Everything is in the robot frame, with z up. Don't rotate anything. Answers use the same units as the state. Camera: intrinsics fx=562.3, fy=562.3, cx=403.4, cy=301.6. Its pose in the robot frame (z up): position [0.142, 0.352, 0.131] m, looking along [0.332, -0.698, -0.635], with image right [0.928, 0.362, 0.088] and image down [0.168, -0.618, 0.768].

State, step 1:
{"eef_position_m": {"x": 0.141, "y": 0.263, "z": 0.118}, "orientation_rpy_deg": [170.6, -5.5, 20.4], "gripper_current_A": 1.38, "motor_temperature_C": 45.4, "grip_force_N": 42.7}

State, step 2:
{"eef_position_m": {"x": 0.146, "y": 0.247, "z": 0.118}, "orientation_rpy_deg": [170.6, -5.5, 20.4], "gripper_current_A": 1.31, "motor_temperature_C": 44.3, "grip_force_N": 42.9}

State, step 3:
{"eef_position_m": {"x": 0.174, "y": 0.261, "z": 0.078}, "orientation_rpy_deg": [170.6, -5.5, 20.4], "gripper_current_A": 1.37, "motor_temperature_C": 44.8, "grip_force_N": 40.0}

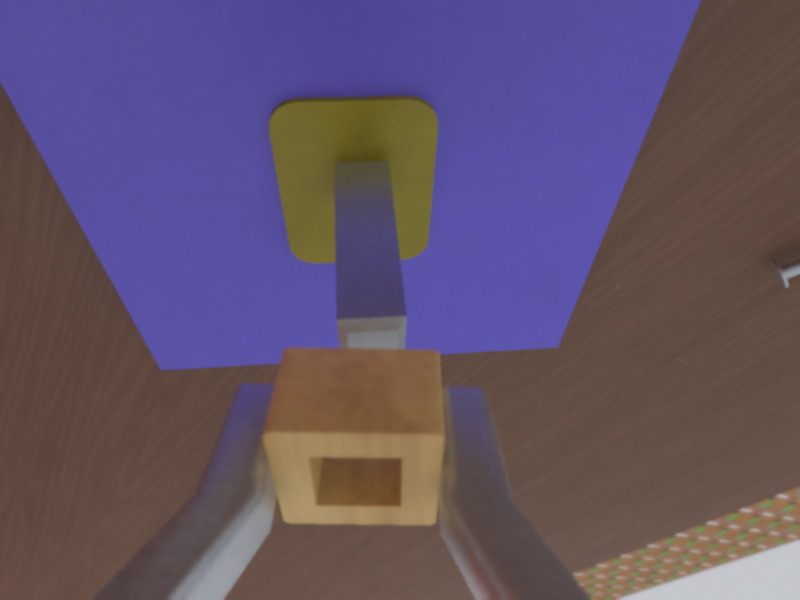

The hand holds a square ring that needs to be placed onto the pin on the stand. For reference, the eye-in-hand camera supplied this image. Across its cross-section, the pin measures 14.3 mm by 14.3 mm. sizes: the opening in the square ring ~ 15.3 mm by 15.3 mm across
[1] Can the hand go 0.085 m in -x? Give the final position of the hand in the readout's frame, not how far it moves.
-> {"x": 0.089, "y": 0.261, "z": 0.078}
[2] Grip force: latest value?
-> 40.0 N
